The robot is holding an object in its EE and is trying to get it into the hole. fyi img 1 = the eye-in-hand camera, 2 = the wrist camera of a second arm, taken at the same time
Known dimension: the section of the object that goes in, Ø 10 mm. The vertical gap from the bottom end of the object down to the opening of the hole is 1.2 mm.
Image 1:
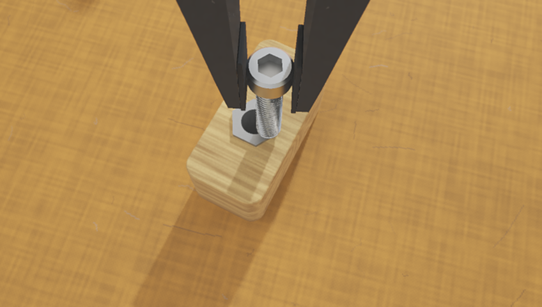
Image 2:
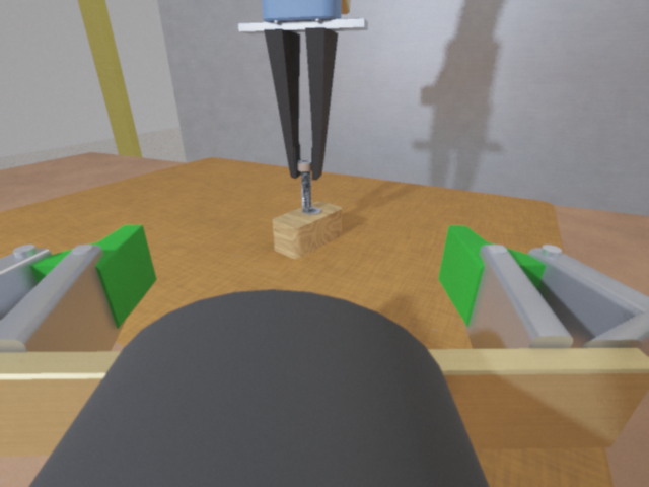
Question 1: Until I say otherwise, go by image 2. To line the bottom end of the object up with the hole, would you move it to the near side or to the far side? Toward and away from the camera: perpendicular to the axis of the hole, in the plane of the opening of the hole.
near side
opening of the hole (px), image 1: (254, 121)
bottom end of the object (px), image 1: (268, 128)
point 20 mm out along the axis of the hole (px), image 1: (253, 99)
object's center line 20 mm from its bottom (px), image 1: (269, 105)
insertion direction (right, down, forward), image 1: [-0.01, 0.36, 0.93]
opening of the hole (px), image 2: (311, 210)
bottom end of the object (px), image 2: (306, 207)
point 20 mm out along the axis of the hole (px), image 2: (311, 191)
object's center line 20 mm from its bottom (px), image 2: (306, 188)
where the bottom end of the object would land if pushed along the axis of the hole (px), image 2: (307, 208)
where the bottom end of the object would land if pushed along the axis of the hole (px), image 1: (268, 129)
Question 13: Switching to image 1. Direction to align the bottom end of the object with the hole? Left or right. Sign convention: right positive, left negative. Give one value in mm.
-5.7
